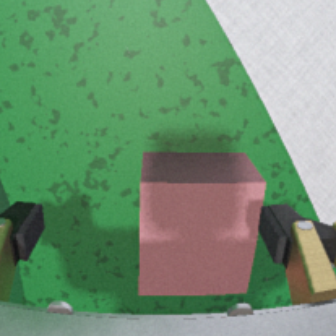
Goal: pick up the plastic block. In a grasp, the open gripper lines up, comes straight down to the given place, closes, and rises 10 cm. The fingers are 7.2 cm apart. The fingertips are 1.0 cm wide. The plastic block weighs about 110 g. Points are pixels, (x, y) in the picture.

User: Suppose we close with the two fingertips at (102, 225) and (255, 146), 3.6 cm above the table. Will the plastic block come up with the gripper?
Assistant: No.
